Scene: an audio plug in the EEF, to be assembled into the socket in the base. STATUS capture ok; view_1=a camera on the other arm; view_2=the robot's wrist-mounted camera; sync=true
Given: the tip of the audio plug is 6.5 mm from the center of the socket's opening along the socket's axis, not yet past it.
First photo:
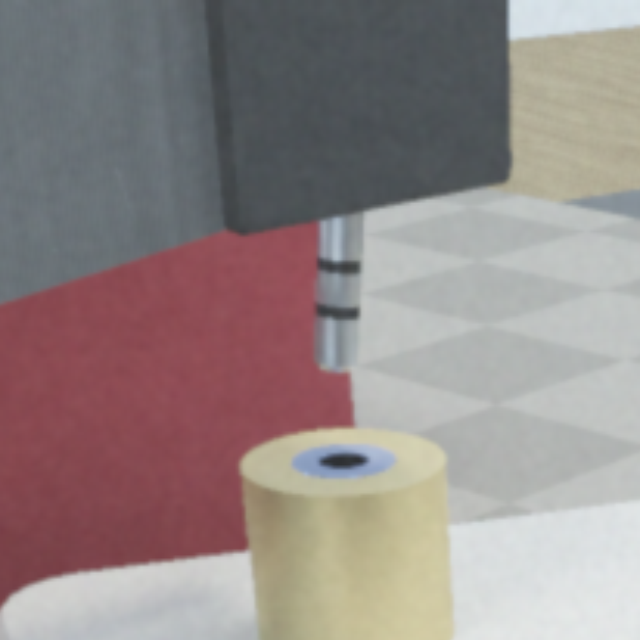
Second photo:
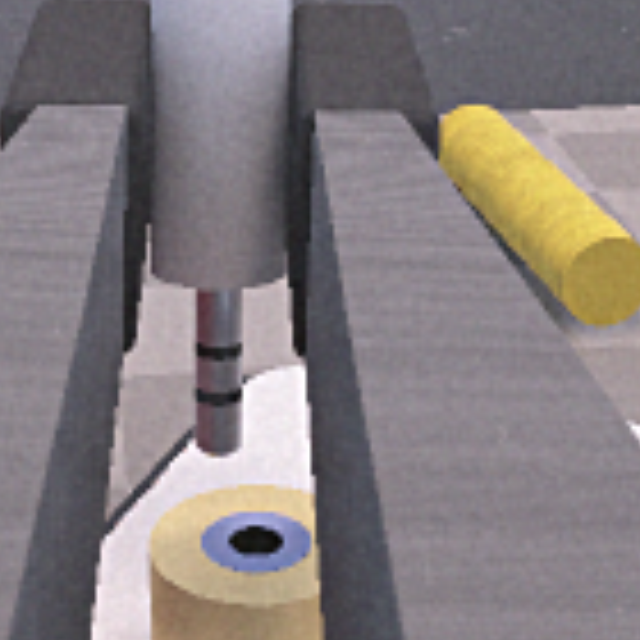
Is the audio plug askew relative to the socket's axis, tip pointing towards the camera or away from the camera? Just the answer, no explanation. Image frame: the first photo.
Towards
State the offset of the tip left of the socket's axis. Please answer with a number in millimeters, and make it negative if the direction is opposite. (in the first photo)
0.1
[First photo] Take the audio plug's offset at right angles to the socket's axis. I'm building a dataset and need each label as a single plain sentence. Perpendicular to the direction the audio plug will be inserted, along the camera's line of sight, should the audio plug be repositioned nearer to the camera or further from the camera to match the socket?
It should be repositioned nearer to the camera.
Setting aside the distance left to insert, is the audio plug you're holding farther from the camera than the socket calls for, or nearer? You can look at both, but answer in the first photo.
Farther
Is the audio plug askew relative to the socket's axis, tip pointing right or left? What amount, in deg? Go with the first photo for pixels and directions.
Left, 7°
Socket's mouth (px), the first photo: (343, 461)
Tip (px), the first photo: (335, 368)
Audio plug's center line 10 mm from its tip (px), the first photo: (340, 239)
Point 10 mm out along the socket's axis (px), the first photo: (334, 337)
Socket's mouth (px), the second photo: (256, 541)
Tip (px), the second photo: (218, 451)
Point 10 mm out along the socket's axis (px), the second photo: (255, 421)
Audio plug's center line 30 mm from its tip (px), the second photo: (220, 55)
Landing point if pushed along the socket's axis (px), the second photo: (219, 528)
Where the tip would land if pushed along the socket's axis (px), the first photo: (341, 447)
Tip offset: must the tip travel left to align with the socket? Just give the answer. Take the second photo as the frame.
No
